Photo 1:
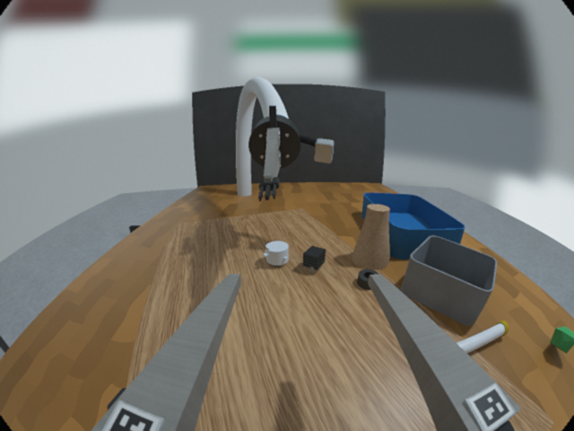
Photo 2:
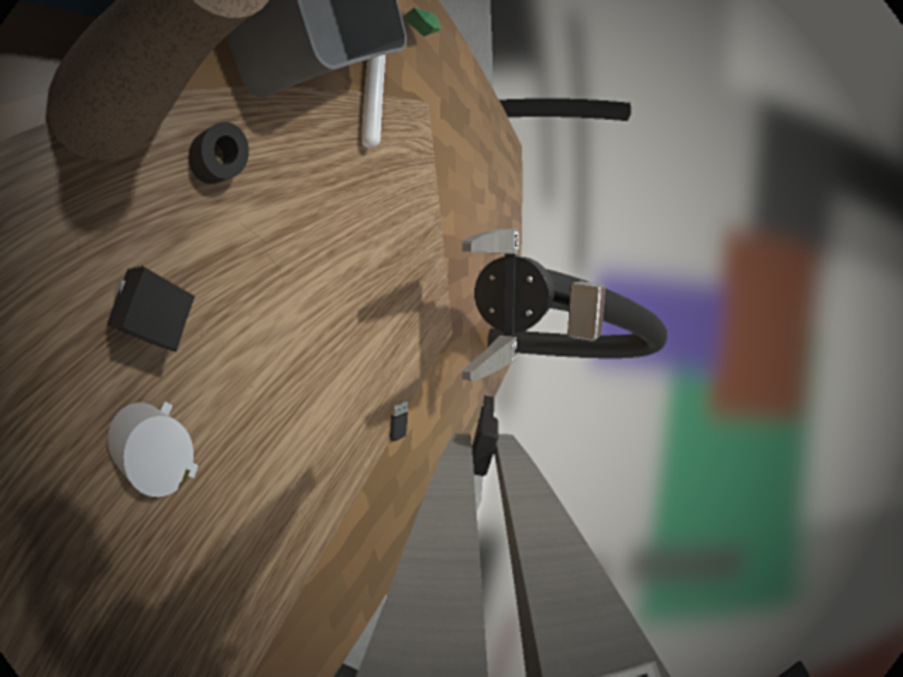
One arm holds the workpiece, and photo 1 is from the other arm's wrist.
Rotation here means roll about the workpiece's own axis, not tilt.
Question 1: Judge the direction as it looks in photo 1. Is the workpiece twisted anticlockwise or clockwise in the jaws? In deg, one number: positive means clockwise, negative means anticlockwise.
-10

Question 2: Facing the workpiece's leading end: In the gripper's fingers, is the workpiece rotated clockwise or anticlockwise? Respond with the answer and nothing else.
Anticlockwise

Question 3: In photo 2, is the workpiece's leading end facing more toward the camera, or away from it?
Away

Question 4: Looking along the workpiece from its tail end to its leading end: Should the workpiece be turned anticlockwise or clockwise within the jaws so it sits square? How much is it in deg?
Anticlockwise, 10°

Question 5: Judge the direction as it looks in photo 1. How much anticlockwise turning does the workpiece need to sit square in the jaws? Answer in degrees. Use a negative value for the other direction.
-10
